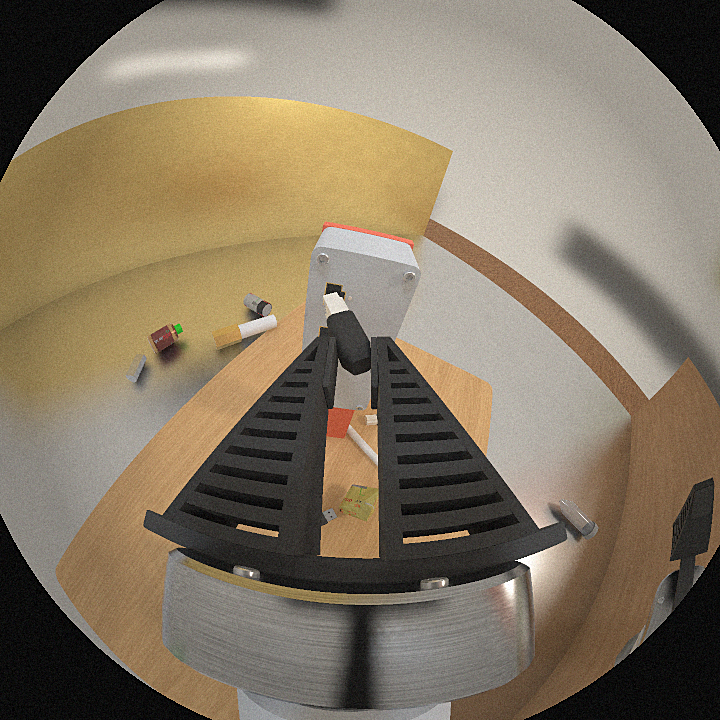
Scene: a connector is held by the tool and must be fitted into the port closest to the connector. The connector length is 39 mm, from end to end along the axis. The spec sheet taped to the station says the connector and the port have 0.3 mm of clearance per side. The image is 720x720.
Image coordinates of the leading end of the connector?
(330, 303)
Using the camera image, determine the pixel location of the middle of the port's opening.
(332, 295)
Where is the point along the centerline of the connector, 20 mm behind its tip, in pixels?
(344, 331)
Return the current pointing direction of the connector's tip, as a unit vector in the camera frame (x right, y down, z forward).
[-0.38, -0.70, 0.61]
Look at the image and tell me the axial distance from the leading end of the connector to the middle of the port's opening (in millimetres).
6
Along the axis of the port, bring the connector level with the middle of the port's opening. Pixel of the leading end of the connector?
(332, 296)
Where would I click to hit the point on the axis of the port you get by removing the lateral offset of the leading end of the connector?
(331, 302)
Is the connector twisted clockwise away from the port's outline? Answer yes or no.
No
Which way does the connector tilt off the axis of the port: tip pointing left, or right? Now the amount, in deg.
23 degrees left
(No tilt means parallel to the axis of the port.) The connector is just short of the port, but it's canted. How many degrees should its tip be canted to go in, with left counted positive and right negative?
-23°
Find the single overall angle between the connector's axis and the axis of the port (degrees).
23
